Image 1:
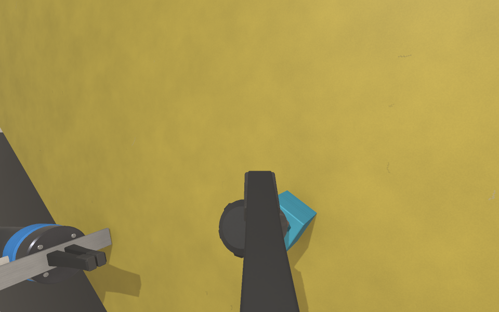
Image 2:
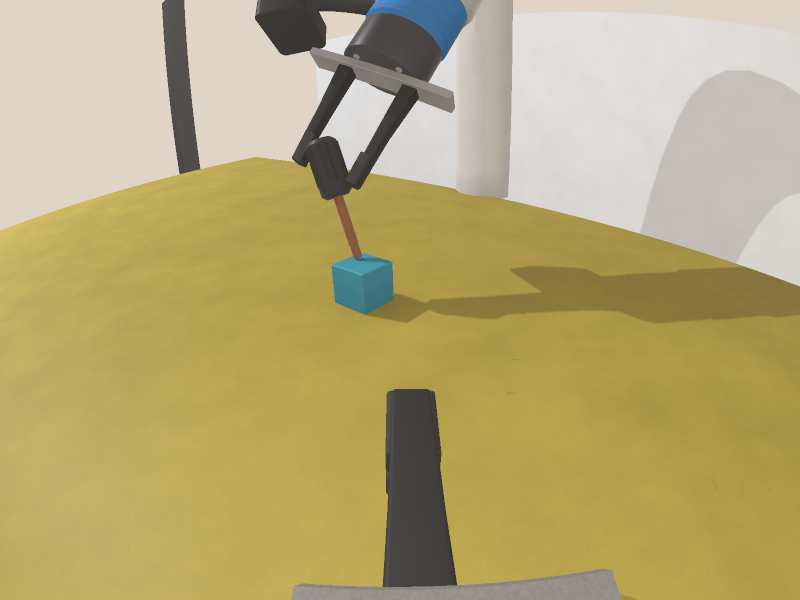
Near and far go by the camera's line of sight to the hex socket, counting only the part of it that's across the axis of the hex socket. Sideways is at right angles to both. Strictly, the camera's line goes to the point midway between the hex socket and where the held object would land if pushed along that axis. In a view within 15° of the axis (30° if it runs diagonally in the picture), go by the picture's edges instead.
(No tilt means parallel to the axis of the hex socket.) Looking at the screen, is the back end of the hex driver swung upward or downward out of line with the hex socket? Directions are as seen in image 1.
upward
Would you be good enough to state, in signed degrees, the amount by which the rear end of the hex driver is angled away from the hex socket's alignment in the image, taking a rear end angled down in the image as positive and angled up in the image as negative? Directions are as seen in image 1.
-6°
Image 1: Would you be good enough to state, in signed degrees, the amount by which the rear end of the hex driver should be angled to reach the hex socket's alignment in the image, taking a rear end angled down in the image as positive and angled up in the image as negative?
+6°
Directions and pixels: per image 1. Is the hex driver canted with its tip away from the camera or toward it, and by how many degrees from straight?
Tip away from the camera, 21°
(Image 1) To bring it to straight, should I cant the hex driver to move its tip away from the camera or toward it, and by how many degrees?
Tip toward the camera, 21°
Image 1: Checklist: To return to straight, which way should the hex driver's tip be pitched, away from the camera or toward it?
The tip should be pitched 21° toward the camera.
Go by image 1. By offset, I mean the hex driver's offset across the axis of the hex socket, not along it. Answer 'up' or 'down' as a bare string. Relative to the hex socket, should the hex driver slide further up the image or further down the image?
down
